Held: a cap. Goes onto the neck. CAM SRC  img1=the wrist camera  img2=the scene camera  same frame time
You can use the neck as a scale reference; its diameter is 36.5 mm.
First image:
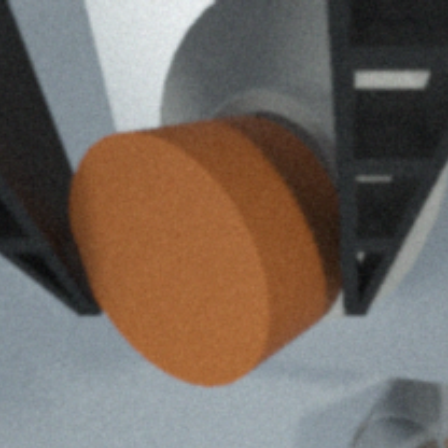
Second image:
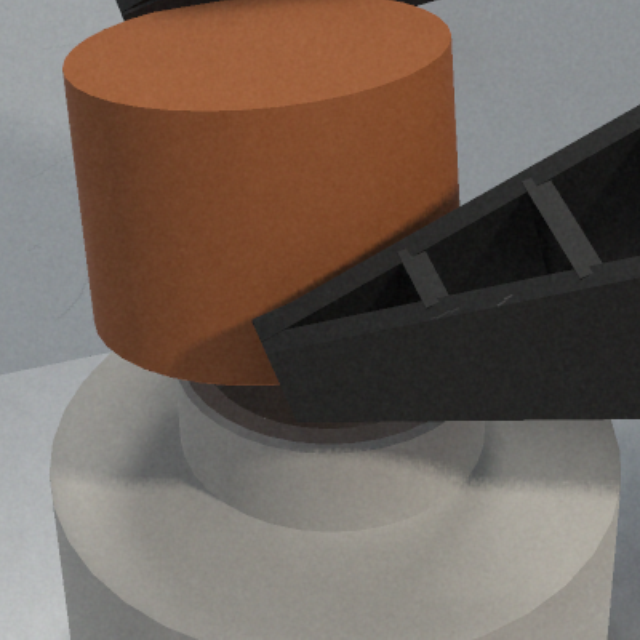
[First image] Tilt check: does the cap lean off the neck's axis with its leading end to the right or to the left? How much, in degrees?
12° right

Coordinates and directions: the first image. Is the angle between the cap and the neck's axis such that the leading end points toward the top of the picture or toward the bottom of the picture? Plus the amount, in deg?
1° down

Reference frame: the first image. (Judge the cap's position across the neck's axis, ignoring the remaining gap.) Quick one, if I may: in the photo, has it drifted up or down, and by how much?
Down, 6.1 mm

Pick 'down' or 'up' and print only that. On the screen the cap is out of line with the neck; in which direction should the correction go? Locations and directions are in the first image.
up

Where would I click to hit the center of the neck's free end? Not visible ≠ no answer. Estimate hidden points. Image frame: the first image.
(271, 196)

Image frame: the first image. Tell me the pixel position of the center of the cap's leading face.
(262, 236)

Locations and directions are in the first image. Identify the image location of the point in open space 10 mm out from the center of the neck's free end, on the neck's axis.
(255, 207)

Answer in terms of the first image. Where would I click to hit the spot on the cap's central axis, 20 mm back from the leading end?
(204, 261)

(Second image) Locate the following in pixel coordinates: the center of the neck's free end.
(329, 344)

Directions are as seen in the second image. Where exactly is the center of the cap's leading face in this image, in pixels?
(278, 301)

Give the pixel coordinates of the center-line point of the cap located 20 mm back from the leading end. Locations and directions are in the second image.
(263, 136)

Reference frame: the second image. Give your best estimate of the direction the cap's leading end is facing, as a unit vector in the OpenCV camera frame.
[0.09, 0.93, 0.34]

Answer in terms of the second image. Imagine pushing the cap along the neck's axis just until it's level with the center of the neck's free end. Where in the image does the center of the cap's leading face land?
(280, 355)

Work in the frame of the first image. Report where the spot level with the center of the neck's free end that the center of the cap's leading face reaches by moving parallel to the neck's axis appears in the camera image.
(274, 226)

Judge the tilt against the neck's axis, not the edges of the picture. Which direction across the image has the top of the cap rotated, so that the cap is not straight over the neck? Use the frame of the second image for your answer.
Left
